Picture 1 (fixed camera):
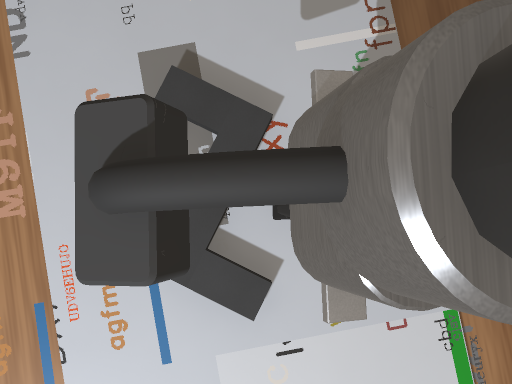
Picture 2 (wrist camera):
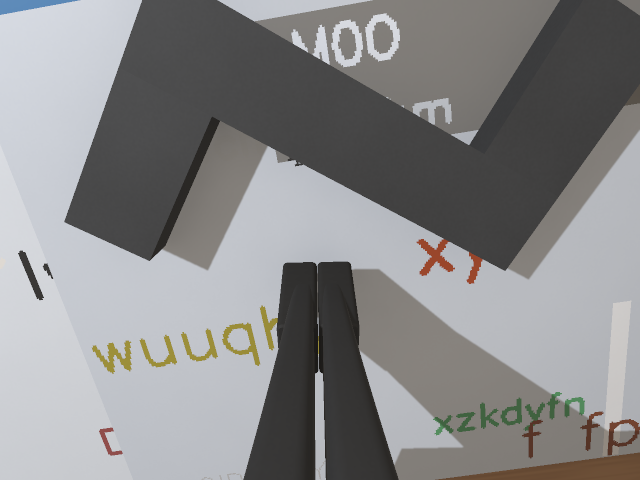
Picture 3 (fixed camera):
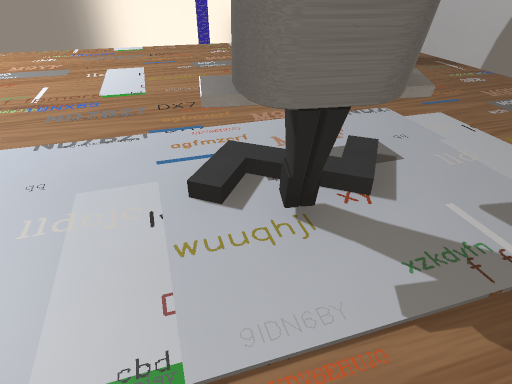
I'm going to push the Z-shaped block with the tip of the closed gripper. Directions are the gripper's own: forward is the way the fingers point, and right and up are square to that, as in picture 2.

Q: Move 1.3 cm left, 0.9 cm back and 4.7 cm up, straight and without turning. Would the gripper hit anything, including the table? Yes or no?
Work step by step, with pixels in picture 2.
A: Path of the gripper's tip: (317, 284) to (255, 140)
Height above the table: 0.8 cm to 2.7 cm
Nothing is in the way.
Answer: No

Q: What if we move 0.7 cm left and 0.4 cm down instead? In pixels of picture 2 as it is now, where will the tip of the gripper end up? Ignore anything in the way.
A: (294, 295)
